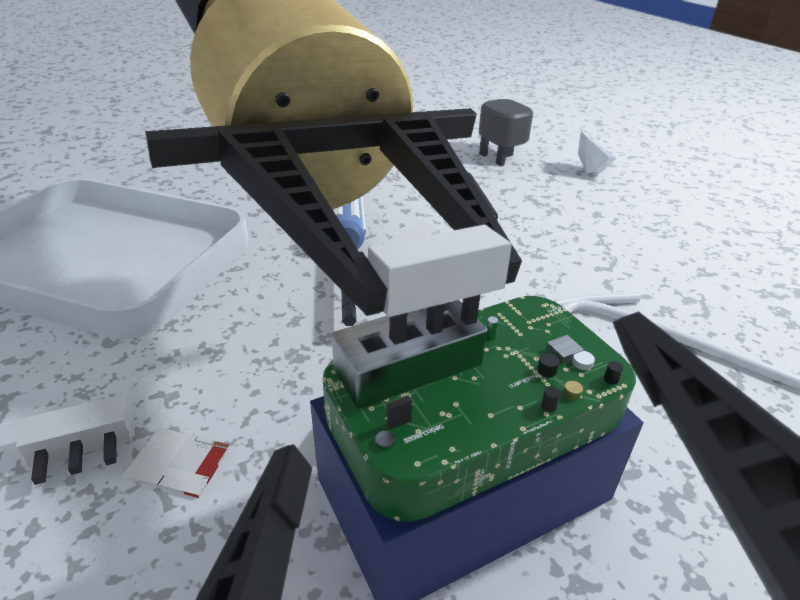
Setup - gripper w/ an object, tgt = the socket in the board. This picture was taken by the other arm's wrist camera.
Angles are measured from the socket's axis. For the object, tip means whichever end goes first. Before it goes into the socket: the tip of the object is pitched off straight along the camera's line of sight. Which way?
Toward the lens

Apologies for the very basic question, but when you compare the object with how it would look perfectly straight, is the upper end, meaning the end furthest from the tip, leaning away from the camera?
Yes

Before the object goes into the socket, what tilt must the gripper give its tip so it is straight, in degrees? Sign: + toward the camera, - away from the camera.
-5.0°

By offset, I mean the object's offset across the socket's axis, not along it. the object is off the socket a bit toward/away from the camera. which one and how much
toward, 3.0 mm

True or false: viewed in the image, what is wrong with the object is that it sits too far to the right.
True

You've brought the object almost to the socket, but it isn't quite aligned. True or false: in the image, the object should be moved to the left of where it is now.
True

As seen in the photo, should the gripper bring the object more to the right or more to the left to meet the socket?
It should bring it more to the left.
